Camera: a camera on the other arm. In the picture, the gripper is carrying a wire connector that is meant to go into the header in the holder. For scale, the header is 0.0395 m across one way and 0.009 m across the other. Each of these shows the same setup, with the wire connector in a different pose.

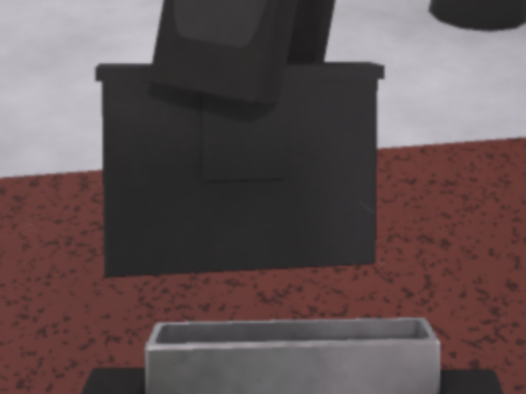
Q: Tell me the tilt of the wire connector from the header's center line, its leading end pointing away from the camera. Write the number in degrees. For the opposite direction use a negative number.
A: +4

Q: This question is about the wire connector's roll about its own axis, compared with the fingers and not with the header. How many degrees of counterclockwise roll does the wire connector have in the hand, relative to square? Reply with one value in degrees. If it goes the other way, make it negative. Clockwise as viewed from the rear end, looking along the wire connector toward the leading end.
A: +23

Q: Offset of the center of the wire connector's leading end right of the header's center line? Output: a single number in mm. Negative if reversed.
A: -7.5
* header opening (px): [292, 331]

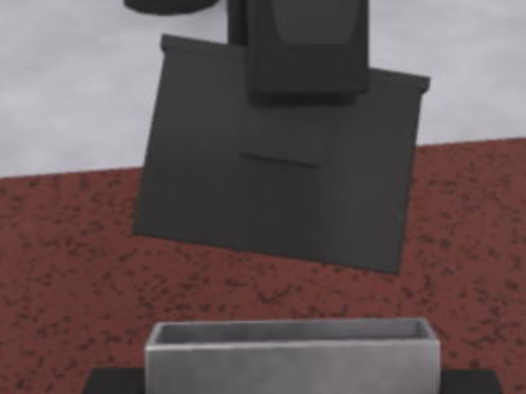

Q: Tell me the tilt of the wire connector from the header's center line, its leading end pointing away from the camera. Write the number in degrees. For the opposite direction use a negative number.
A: -11

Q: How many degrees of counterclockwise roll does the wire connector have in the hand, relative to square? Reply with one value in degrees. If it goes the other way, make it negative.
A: -11

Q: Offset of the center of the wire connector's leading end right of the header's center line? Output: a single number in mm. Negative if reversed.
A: -3.9
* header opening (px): [292, 331]

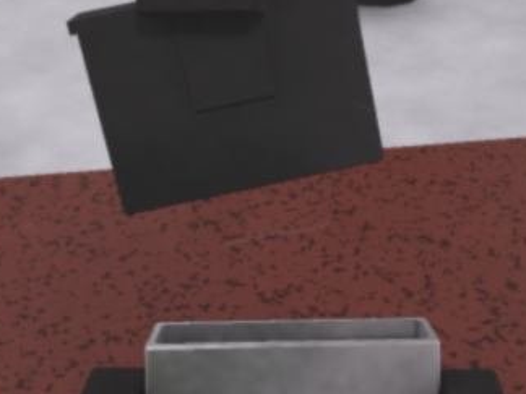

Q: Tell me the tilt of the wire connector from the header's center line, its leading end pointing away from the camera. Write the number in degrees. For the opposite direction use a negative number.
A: +12

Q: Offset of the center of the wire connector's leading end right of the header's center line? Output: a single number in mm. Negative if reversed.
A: -5.5
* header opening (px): [292, 331]

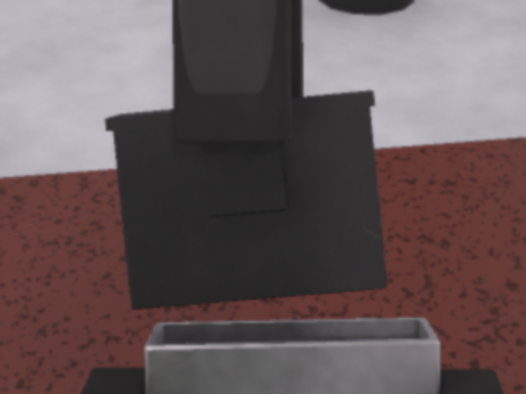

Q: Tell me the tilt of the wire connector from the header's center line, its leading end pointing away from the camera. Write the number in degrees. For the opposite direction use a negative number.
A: +1

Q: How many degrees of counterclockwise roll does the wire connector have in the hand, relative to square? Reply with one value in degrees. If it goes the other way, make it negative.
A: +2

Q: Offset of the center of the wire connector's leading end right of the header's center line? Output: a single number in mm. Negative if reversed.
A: -4.7
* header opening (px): [292, 331]

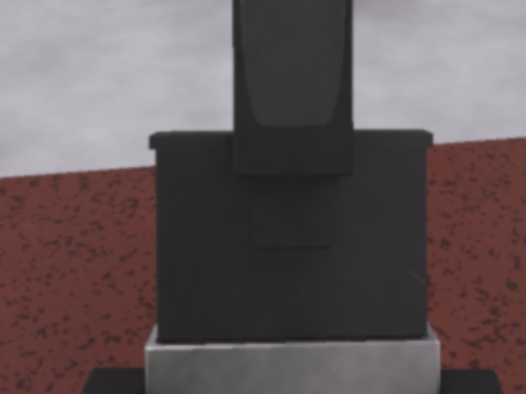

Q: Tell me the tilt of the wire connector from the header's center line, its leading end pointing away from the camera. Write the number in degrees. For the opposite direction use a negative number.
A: 0

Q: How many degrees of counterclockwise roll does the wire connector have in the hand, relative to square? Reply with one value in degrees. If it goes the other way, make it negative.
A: 0

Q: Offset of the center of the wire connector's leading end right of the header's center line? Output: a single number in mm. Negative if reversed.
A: 0.0
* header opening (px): [292, 331]
